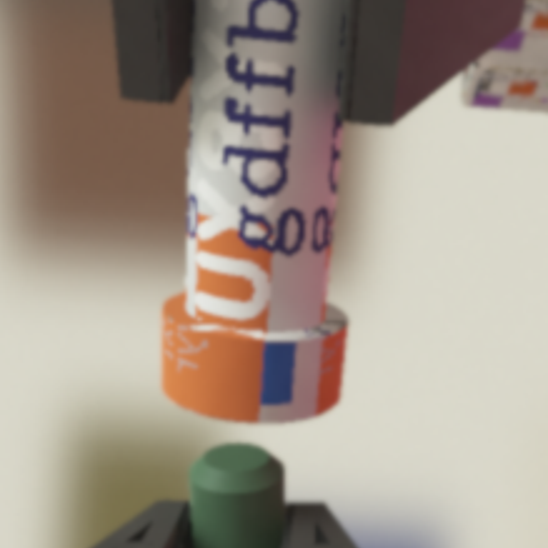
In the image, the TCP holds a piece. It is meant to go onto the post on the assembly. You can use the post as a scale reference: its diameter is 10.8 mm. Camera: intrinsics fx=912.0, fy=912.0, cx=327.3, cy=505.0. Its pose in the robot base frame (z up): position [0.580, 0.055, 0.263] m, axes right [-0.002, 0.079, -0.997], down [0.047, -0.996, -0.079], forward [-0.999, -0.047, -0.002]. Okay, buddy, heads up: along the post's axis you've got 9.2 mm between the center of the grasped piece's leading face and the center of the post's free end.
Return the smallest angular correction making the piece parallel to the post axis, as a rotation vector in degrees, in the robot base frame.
[4, -2, -2]

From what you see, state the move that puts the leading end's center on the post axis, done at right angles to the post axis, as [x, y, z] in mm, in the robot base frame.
[-3.1, 1.4, 2.4]

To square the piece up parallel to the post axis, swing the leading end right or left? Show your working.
Leading end at (252, 390)
30 mm back along its center line: (270, 66)
If it were straight, that would be at (240, 65)
The difference has a component of 29.7 px right
At about 11.57 px/mm, that's 29.7 / 11.57 = 2.6 mm
Its back end leans asin(2.6 / 30) = 5° that way, so its leading end points left
So: Right

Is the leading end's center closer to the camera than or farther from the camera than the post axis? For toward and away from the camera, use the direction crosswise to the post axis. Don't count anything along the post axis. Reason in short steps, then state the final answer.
Leading end at (252, 390), post at (236, 456)
Gap along the axis ≈ 9.2 mm
Pushed straight on, it lands at (254, 471)
Its miss has a component of 15.4 px closer to the camera
Scale that way ≈ 4.13 px/mm
Offset = 15.4 / 4.13 = 3.7 mm
So: Closer

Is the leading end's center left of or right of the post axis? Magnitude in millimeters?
1.9 mm right

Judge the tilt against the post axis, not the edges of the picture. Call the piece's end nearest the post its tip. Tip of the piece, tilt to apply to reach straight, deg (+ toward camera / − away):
-2°

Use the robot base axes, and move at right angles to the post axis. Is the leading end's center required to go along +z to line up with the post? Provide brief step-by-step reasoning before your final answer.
Move right ≈ -1.9 mm, along [-0.09, 0.11, -0.99]
Move farther from the camera ≈ 3.7 mm, along [-0.89, 0.44, 0.13]
z: -1.9 × -0.99 + 3.7 × 0.13 = 2.4 mm
So: Yes
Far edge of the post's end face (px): (236, 442)
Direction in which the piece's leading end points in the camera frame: [-0.09, 0.88, 0.46]
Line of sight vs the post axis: 64°
